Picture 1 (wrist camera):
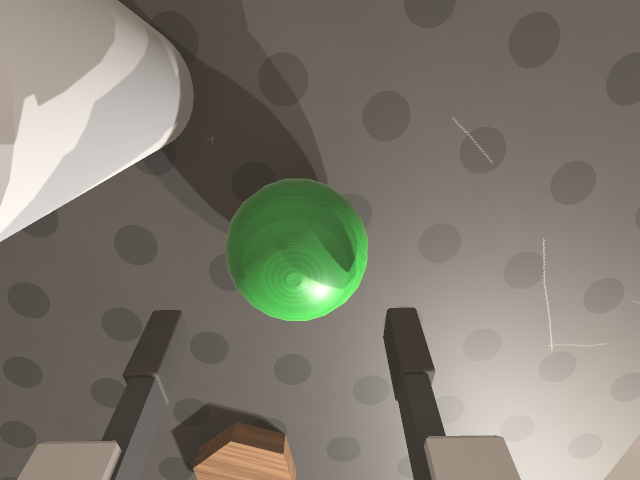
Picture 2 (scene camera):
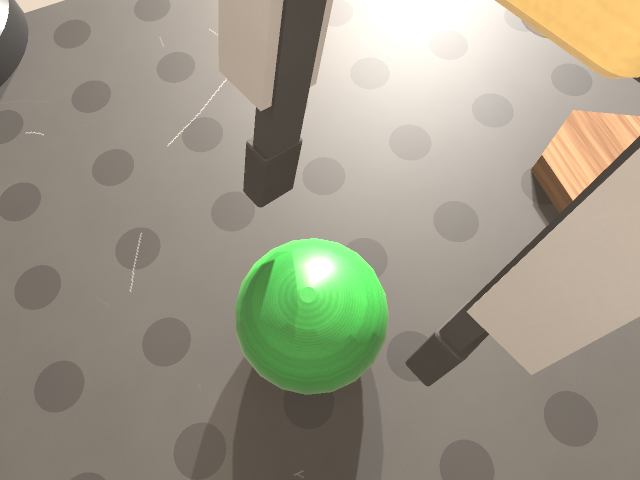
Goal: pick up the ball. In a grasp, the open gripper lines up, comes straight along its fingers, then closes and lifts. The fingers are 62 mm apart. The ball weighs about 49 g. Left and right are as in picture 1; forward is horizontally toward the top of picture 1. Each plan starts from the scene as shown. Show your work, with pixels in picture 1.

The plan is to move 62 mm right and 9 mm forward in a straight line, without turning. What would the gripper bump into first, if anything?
Path of the gripper's tip: (286, 324) to (486, 299)
Height above the table: 60 mm to 60 mm
Nothing is in the way.
Answer: Nothing

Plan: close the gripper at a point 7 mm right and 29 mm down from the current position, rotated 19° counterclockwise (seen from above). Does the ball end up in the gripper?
Open fingertips: (236, 306) and (386, 256)
Their height above the table: 30 mm
Way in: clear.
The fingers overlap it by 20 mm from their tips.
Width at the pads: 49 mm
Once gripped, the pads press on it about 20° from head-on.
Weight: about 49 g
Center of mass: (297, 249)
The pads can hold that.
Answer: Yes.

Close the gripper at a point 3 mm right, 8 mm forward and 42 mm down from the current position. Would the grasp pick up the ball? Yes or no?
Open fingertips: (224, 252) and (374, 251)
Their height above the table: 18 mm
Way in: clear.
The fingers overlap it by 35 mm from their tips.
Width at the pads: 53 mm
Once gripped, the pads press on it head-on.
Weight: about 49 g
Center of mass: (297, 249)
The pads can hold that.
Answer: Yes

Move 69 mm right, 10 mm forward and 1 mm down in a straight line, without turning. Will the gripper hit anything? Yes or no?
Path of the gripper's tip: (286, 324) to (509, 292)
Height above the table: 60 mm to 59 mm
Nothing is in the way.
Answer: No
